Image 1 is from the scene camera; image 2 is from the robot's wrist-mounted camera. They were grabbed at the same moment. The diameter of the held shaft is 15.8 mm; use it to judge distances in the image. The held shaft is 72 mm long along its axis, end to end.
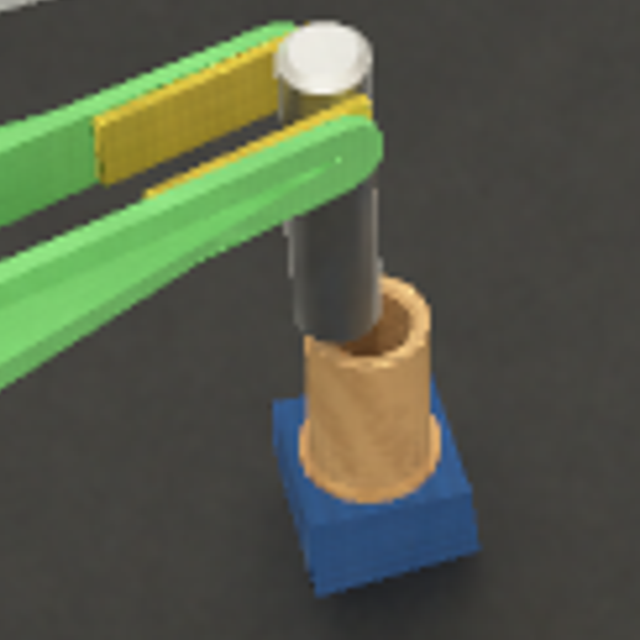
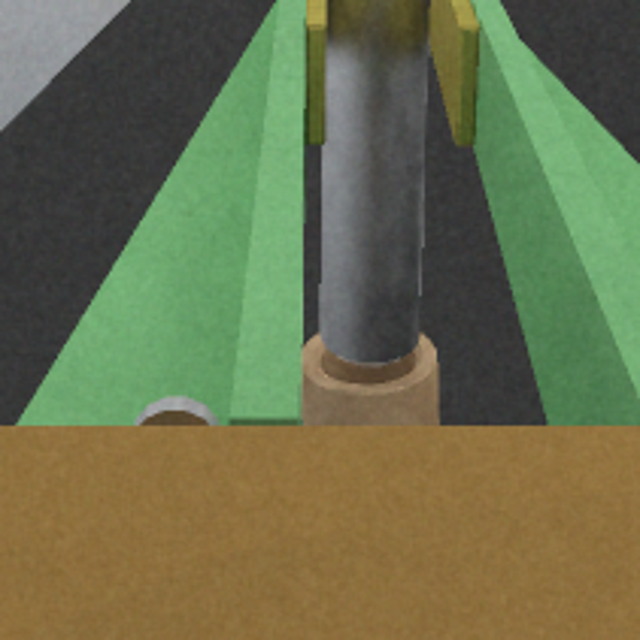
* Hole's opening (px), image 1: [367, 320]
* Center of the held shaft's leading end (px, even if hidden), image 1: [336, 315]
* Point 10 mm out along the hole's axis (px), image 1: [366, 283]
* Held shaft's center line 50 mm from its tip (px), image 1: [327, 135]
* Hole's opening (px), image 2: [368, 354]
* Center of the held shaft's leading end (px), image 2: [369, 345]
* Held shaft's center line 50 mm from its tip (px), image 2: [375, 52]
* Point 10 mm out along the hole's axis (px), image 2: [365, 299]
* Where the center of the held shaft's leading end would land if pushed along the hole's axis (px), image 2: [370, 374]
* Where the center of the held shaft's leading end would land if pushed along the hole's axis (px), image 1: [337, 334]

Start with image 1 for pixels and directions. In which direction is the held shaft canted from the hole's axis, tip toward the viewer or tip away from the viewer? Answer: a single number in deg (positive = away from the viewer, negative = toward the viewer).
4

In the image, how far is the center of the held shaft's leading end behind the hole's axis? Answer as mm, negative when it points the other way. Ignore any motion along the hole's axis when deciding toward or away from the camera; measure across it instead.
-3.2

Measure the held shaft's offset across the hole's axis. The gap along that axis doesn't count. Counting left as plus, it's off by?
5.5 mm

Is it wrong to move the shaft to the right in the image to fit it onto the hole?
No

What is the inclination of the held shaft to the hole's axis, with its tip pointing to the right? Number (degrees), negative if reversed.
1

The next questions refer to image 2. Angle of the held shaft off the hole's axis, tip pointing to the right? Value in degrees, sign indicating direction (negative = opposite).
-3

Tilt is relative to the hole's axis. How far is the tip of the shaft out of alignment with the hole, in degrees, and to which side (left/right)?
3 degrees, left
